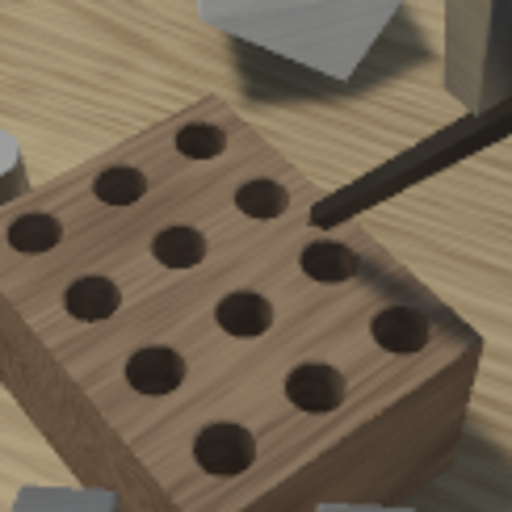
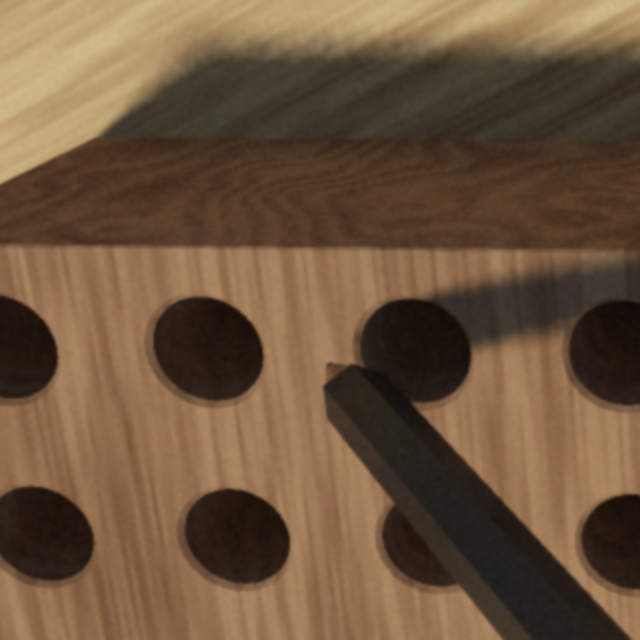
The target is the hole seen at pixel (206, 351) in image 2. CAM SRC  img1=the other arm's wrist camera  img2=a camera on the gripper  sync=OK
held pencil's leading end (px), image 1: (307, 224)
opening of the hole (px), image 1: (262, 197)
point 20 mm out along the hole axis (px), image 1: (264, 146)
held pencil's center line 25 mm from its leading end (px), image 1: (345, 203)
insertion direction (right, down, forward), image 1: [0.01, 0.64, 0.77]
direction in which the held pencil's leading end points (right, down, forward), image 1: [-0.30, 0.19, 0.93]
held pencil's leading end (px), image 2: (329, 365)
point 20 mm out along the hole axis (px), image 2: (142, 407)
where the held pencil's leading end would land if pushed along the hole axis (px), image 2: (342, 351)
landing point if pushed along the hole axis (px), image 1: (306, 237)
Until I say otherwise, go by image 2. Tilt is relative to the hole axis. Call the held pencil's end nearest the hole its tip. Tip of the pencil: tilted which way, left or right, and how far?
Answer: 33° to the left
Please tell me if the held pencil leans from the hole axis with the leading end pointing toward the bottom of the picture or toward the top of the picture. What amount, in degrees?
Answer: 1 degree up
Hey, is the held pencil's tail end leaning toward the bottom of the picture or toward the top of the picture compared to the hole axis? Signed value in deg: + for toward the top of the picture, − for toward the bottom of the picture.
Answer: -1
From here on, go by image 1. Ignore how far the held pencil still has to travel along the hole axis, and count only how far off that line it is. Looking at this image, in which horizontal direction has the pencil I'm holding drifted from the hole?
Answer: To the right.
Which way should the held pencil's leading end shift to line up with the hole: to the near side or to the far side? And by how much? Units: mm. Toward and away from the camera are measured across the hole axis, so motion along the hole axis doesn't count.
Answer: 14 mm to the far side
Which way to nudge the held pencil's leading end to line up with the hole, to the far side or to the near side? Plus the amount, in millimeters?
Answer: 14 mm to the far side
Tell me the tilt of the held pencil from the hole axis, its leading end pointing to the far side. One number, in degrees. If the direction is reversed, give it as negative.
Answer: 27
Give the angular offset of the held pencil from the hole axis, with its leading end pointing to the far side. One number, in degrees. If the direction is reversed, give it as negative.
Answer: 27
